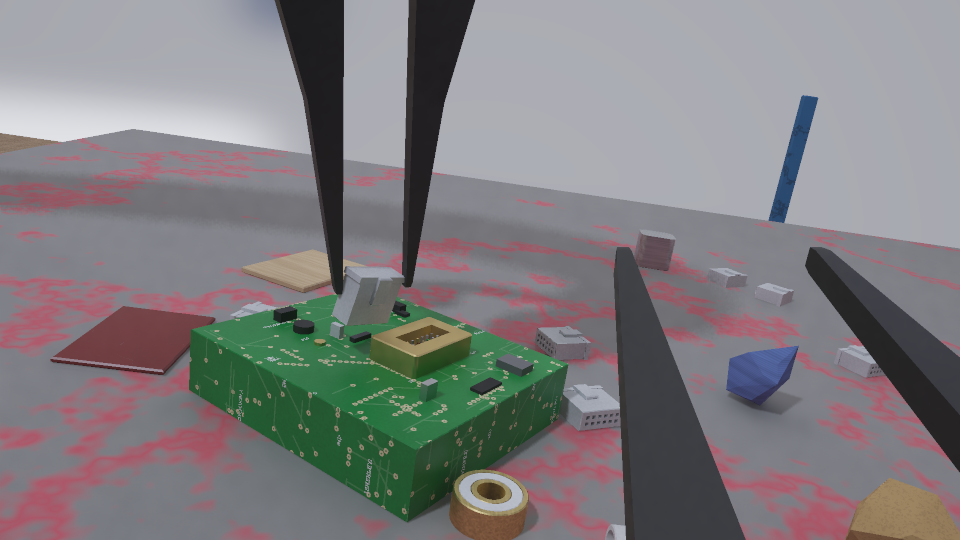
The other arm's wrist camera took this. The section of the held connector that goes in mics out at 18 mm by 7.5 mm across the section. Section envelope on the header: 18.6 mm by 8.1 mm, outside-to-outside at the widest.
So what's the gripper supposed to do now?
Swing the held connector's top 12.3 deg to the left, pivoting on its lower end. Turn it 5.5 deg anticlockwise, as seen from its top. Shift the held connector 21 mm to the right. Then slide it straight in.
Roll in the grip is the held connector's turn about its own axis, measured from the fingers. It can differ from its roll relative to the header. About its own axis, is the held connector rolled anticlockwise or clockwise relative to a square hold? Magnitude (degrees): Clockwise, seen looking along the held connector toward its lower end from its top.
anticlockwise, 22.4 deg
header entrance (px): (423,334)
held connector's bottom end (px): (360,319)
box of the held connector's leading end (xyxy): [331, 312, 387, 326]
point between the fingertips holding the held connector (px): (373,289)
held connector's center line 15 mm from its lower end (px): (374,277)
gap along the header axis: 3 mm
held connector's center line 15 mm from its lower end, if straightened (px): (364,275)
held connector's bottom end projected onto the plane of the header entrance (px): (359,327)
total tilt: 12.3 deg
